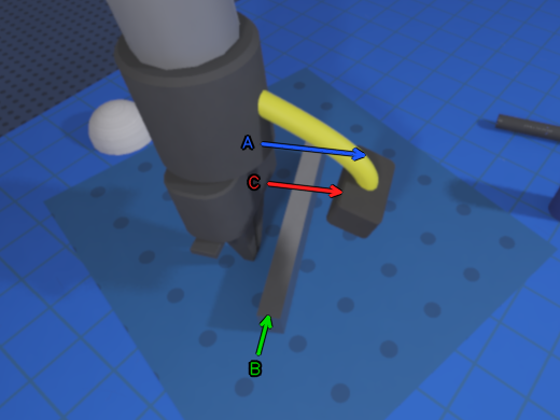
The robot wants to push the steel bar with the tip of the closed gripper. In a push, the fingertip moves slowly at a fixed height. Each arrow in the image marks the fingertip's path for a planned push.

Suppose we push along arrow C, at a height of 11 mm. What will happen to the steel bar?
It slides, and turns clockwise by about 25° (seen from above).
